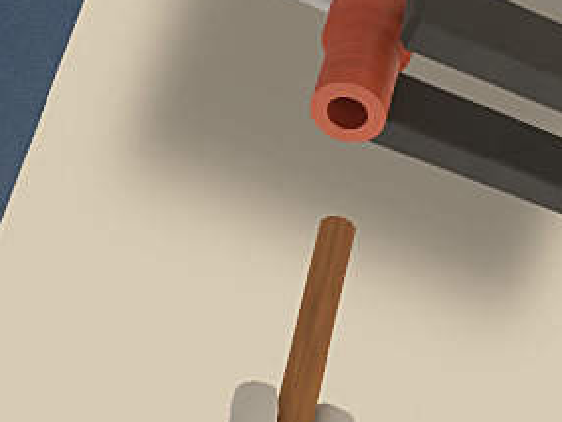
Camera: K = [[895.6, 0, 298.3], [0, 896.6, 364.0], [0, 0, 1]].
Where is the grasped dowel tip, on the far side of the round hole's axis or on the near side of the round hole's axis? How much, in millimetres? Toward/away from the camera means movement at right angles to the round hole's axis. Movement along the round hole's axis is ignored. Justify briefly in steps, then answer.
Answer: Tip at (338, 221), round hole at (347, 113)
Gap along the axis ≈ 21.7 mm
Pushed straight in, it lands at (367, 113)
Its miss has a component of 5.0 px to the near side
Scale that way ≈ 4.79 px/mm
Offset = 5.0 / 4.79 = 1.0 mm
So: Near side, 1.0 mm
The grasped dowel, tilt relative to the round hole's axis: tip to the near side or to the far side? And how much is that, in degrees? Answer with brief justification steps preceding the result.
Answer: If it were straight, the grasped dowel would be seen about 51° from end-on
It's seen about 68° from end-on
Its back end leans 68 - 51 = 17° to the far side, so its tip points to the near side
So: Near side, 17 deg
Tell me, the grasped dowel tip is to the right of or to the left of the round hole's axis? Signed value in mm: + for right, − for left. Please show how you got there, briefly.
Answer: Tip at (338, 221), round hole at (347, 113)
Gap along the axis ≈ 21.7 mm
Pushed straight in, it lands at (367, 113)
Its miss has a component of 19.3 px right
Scale that way ≈ 6.47 px/mm
Offset = 19.3 / 6.47 = 3.0 mm
So: 3.0
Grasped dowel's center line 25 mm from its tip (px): (300, 390)
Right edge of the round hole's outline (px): (367, 119)
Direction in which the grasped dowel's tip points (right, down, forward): [0.22, -0.95, 0.22]
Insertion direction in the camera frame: [0.22, -0.84, 0.49]
